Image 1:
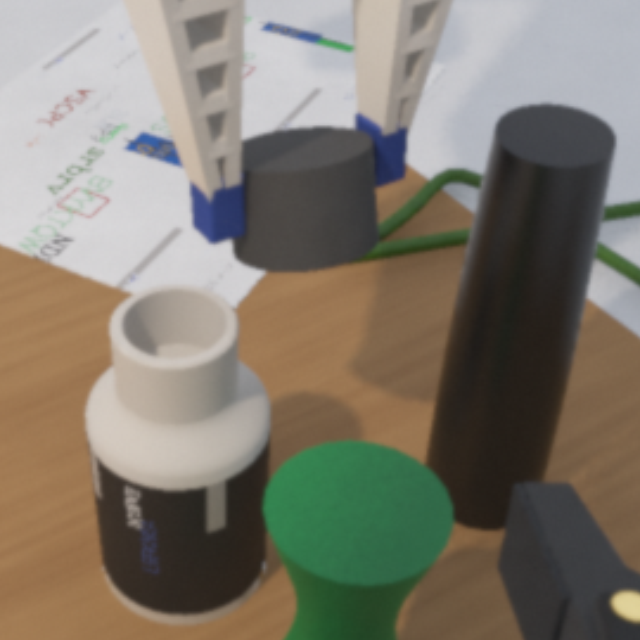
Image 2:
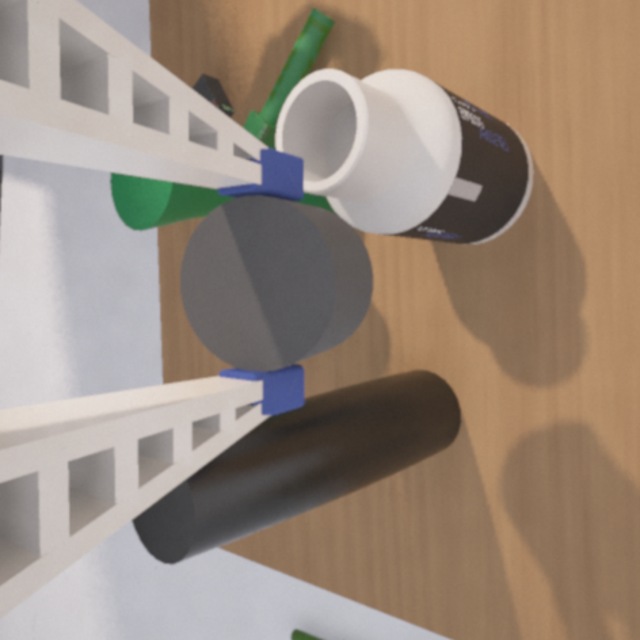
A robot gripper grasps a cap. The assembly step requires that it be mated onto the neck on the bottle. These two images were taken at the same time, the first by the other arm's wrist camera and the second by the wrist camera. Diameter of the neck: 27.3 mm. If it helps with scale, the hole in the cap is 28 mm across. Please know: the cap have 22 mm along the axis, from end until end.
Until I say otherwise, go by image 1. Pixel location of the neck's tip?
(174, 322)
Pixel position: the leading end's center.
(305, 245)
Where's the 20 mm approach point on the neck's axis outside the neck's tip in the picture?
(171, 247)
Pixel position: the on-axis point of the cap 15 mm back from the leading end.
(299, 179)
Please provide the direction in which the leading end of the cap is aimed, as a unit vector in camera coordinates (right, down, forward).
[0.14, 0.89, 0.43]
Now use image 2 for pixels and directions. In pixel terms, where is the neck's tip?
(317, 131)
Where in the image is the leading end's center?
(303, 280)
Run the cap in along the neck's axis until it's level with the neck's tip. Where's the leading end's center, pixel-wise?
(323, 280)
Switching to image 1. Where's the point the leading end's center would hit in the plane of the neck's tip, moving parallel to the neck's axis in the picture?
(304, 269)
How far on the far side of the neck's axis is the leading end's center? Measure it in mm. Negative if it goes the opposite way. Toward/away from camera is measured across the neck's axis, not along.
18.4
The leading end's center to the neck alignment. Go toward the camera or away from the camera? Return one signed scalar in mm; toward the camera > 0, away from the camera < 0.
18.4
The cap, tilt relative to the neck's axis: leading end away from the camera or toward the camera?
toward
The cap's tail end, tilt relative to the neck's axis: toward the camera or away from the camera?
away
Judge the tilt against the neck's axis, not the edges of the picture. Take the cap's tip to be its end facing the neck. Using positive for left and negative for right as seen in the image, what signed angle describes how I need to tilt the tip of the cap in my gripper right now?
7°
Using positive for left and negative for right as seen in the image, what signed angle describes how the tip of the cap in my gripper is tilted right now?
-7°
